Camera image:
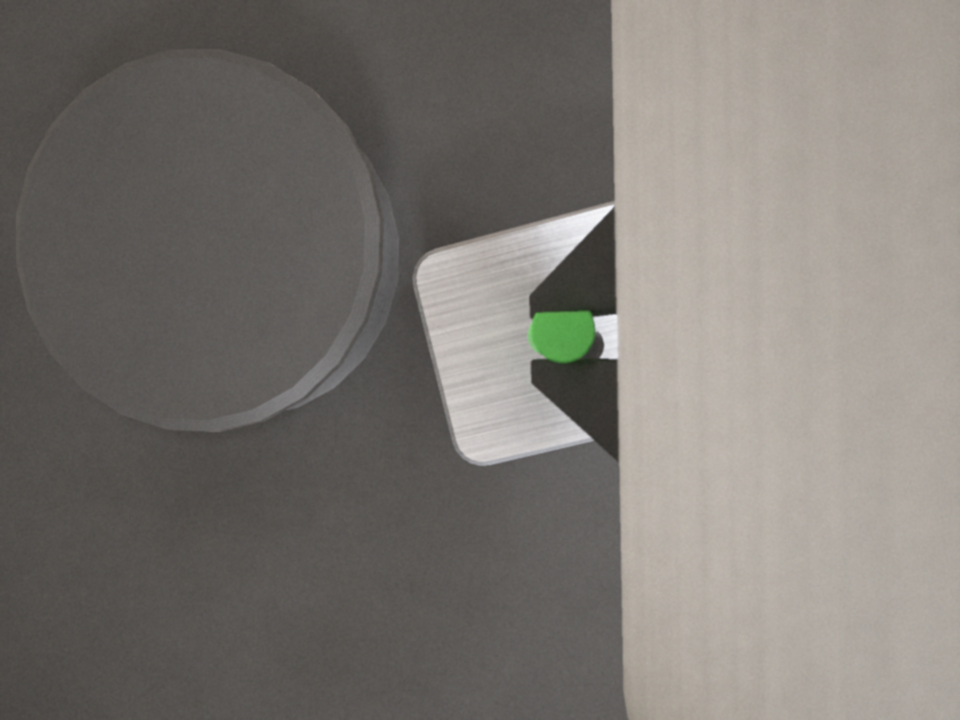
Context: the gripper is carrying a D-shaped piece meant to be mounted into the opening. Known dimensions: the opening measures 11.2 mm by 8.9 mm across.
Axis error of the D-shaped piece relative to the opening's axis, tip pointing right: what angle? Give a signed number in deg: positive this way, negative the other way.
0

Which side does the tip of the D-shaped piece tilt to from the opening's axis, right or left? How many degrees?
0°

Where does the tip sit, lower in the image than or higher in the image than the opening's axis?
higher

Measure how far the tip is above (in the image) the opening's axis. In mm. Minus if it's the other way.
+2.7

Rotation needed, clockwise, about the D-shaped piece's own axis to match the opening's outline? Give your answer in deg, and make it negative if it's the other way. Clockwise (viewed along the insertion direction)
-13
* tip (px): (547, 335)
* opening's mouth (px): (585, 345)
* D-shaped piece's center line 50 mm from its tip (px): (562, 330)
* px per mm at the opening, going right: 3.4
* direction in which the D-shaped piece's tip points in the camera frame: [0.08, -0.03, 1.00]
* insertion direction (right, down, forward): [0.08, -0.03, 1.00]
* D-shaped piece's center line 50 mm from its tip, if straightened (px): (562, 330)
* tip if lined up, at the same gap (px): (594, 345)
